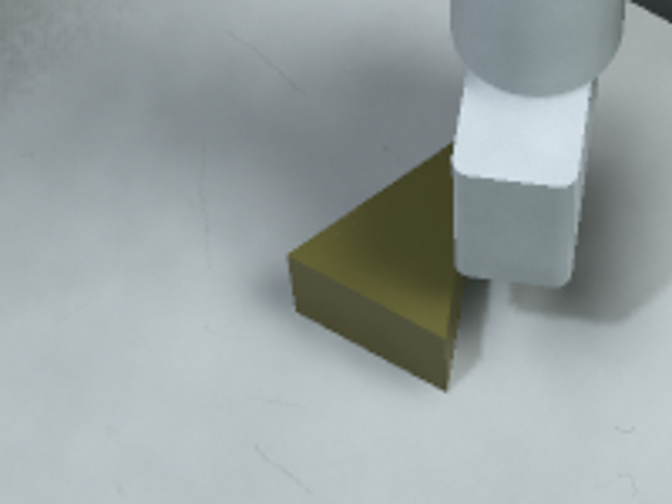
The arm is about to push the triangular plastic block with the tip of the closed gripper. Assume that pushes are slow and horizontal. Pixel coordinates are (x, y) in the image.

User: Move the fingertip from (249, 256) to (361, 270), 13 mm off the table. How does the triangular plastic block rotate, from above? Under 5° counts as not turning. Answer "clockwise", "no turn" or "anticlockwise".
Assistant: anticlockwise
